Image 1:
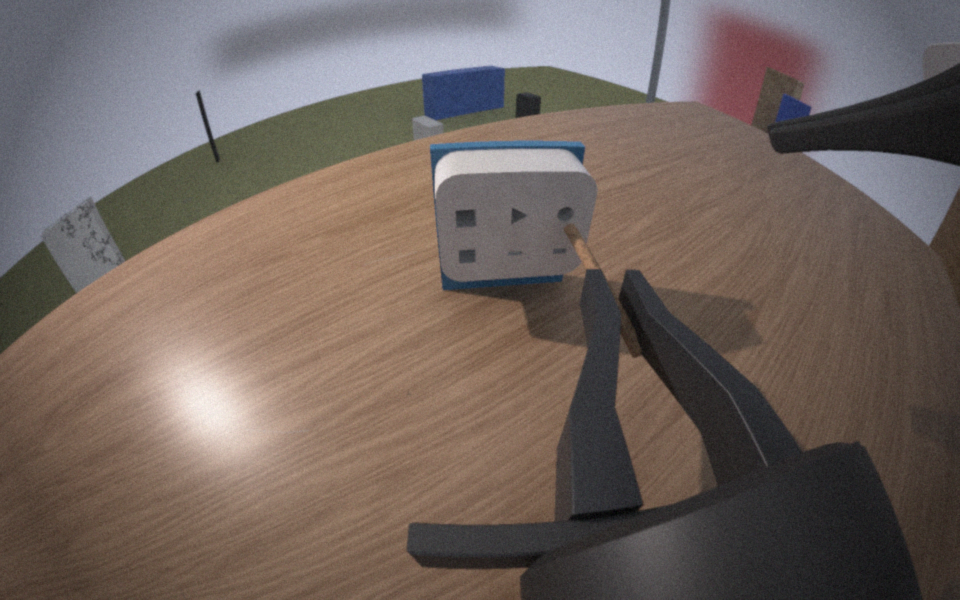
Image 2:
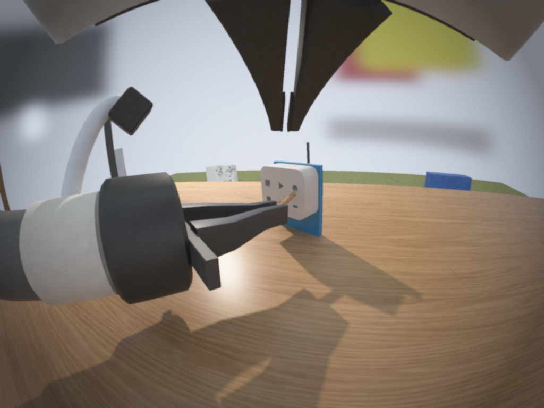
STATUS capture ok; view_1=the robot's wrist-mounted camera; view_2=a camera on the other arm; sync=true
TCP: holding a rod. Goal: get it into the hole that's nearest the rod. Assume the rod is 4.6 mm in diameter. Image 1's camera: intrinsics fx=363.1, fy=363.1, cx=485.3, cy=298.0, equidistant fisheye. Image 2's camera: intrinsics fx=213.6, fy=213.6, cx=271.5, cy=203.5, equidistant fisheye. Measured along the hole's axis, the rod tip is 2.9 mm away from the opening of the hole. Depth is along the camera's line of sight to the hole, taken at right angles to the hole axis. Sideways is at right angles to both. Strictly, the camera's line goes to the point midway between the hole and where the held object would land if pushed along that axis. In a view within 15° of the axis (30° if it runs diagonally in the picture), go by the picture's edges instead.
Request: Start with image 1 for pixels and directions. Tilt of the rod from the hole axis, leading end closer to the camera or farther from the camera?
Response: closer
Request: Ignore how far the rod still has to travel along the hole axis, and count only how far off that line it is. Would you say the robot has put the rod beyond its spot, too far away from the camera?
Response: Yes
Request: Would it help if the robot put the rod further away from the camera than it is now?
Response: No
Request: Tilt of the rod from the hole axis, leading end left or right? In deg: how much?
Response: left, 3.0°
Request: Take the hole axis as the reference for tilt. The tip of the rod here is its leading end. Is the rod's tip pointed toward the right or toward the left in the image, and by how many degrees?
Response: Toward the left, 3.0°
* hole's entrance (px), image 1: [565, 214]
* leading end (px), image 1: [569, 227]
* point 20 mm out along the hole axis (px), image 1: [582, 246]
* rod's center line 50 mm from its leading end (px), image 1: [634, 345]
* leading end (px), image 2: [293, 193]
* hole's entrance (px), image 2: [294, 188]
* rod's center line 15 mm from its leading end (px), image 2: [285, 202]
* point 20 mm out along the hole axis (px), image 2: [279, 193]
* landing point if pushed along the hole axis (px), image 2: [296, 193]
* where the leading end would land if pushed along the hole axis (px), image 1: [567, 223]
